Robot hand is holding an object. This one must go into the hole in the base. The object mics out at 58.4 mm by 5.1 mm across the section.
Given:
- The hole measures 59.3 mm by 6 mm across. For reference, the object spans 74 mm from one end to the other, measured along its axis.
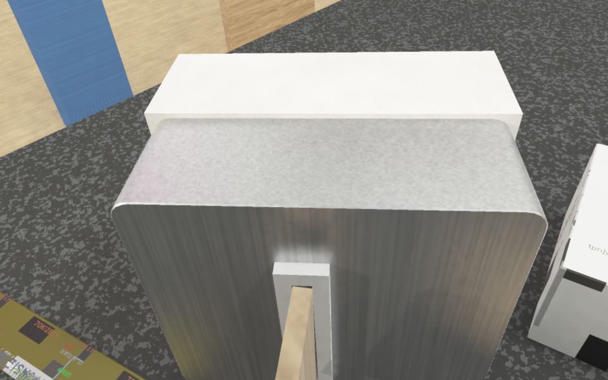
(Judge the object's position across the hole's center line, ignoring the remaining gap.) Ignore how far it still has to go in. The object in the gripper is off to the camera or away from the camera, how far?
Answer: To the camera, 11.8 mm.
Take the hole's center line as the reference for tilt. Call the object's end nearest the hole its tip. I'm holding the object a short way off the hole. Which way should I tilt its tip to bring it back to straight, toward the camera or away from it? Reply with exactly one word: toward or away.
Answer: away
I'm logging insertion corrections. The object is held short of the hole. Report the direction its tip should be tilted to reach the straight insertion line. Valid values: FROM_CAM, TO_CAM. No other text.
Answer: FROM_CAM
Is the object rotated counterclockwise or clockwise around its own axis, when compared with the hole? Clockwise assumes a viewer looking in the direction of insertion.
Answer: clockwise
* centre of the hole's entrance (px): (306,341)
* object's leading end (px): (306,337)
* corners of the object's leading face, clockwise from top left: (292,285), (312,288), (316,375), (301,373)
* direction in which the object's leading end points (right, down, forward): [0.15, -0.74, 0.66]
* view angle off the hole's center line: 60 degrees
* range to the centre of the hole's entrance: 16.4 cm
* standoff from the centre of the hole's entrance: 5.5 mm
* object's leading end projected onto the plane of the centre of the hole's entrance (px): (307,321)
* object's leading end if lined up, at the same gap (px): (305,357)
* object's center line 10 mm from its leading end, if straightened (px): (303,369)
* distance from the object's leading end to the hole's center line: 11.8 mm
